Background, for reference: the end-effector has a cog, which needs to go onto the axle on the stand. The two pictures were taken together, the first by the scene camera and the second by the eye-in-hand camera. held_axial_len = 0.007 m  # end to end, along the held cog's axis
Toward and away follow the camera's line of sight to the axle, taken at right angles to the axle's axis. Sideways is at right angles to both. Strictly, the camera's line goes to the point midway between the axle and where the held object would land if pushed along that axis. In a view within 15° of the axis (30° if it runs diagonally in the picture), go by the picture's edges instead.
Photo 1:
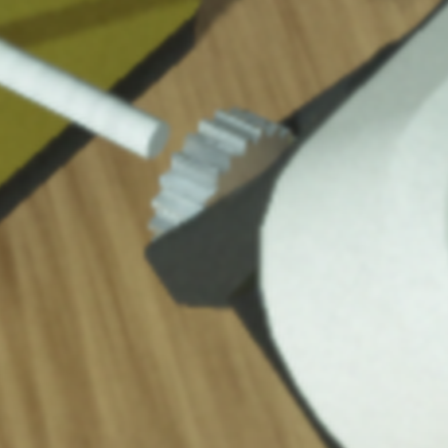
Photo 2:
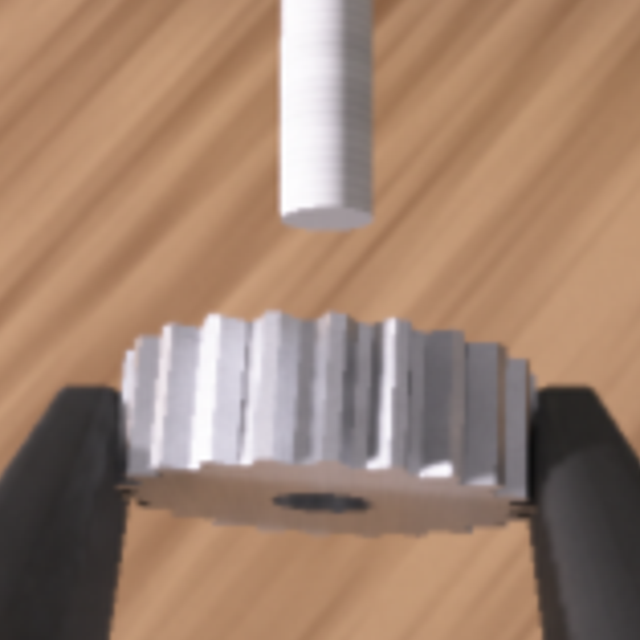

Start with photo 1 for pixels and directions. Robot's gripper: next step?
Tilt the cog's rear end 6° away from the viewer, pivoting on its leading end. Shift the cog 2.8 mm toward the top of the picture and 3.6 mm toward the viewer. Then slide it straight on.
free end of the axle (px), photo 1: (157, 140)
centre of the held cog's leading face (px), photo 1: (206, 189)
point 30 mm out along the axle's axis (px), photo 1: (350, 237)
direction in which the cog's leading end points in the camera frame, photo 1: [-0.82, -0.29, 0.50]
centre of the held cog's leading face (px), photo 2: (330, 372)
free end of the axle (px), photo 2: (327, 218)
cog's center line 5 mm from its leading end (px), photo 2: (326, 461)
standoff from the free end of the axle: 7.6 mm
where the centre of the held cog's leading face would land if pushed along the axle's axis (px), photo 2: (331, 239)
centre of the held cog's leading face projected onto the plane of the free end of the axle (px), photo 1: (158, 165)
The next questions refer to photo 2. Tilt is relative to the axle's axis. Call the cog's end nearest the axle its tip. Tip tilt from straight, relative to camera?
5° away from the camera.
